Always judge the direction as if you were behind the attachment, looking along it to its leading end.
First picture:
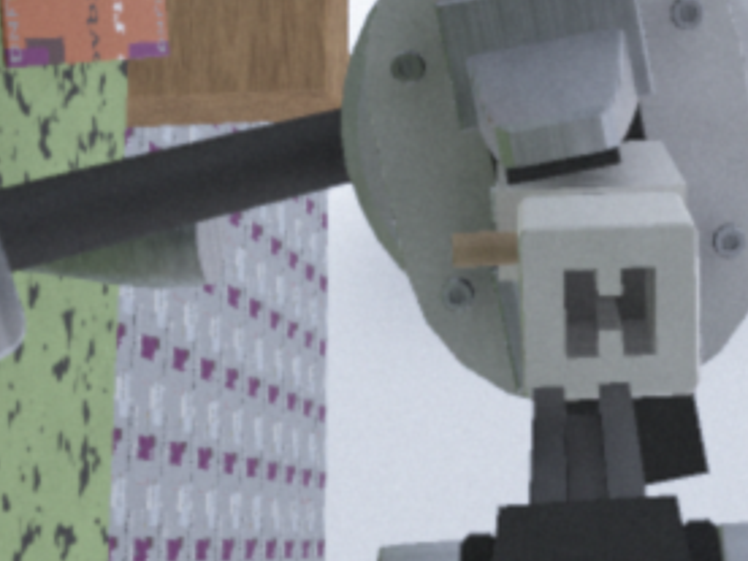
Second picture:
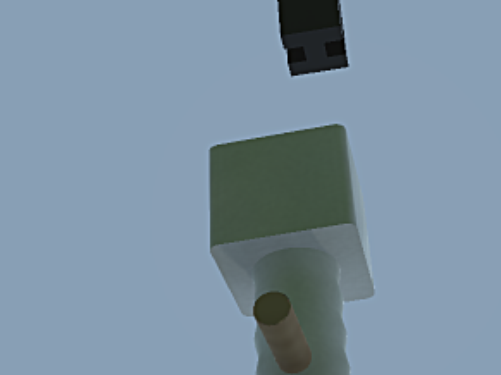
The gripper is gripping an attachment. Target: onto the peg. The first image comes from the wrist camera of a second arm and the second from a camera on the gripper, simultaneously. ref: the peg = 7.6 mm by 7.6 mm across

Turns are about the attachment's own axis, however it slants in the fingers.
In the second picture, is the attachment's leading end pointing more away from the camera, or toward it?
away
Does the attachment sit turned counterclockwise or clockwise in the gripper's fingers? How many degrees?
counterclockwise, 10 deg
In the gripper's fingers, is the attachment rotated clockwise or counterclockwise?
counterclockwise
